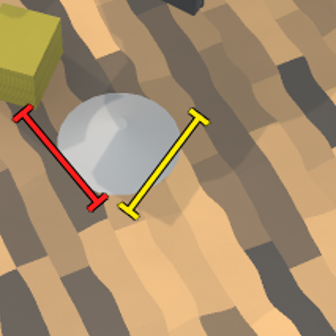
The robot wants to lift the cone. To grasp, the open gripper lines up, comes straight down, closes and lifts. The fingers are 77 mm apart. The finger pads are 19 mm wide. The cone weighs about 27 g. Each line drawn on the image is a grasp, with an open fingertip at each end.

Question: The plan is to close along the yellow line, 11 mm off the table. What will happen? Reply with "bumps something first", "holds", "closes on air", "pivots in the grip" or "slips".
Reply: closes on air
